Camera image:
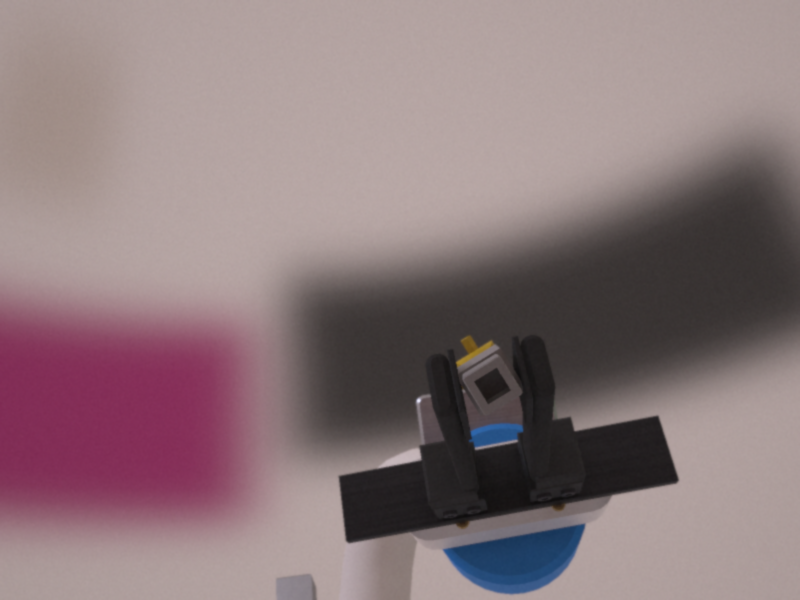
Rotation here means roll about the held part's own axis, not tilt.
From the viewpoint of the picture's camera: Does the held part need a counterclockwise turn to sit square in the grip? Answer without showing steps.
no
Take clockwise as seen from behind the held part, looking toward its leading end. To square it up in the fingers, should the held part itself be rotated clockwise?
no
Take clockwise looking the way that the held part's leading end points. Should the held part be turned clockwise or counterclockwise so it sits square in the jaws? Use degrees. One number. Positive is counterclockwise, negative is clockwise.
20
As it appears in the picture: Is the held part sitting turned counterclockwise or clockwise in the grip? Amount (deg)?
20 deg counterclockwise
